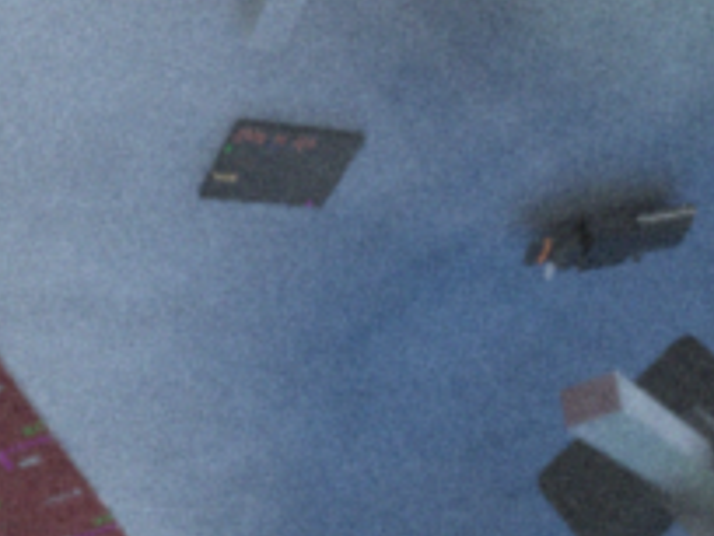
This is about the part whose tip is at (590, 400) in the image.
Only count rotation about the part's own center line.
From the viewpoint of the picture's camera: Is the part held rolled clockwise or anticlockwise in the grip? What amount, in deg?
Clockwise, 27.7 degrees
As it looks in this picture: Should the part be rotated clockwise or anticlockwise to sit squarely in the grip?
Anticlockwise
